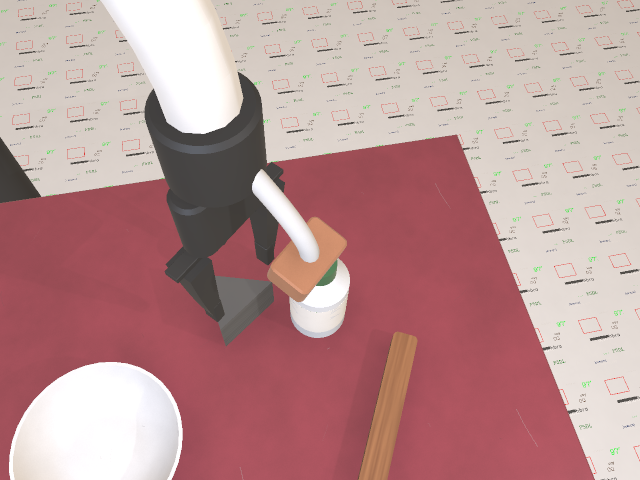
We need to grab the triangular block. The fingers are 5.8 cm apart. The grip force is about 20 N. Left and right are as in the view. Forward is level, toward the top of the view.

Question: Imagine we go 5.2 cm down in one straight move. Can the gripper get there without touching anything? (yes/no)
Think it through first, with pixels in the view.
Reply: Path of the gripper's tip: [241, 285] to [245, 308]
Height above the table: 5.7 cm to 0.4 cm
After 1.3 cm, a finger hits the triangular block at [225, 319].
Answer: no
